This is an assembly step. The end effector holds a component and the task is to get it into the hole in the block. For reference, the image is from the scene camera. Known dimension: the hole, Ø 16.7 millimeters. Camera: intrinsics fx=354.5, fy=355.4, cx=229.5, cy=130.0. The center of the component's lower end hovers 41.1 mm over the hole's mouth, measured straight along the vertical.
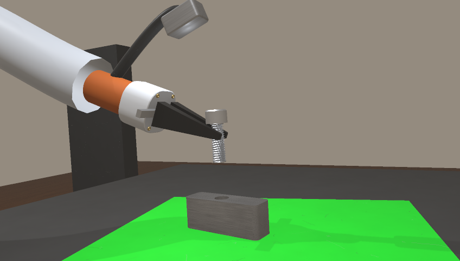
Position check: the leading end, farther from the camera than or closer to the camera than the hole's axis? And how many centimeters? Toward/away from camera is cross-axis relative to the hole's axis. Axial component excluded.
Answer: Unclear from this view: somewhere between 1.50 cm closer and 0.50 cm farther. A closer look or another angle would help.
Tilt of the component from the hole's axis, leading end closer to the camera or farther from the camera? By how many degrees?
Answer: 0.1° farther
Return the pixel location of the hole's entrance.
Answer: (221, 197)
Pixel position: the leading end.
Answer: (219, 162)
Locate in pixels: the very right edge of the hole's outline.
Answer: (228, 197)
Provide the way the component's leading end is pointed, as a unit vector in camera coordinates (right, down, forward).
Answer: [0.07, 1.00, 0.05]
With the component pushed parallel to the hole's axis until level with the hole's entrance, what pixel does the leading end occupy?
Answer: (221, 197)
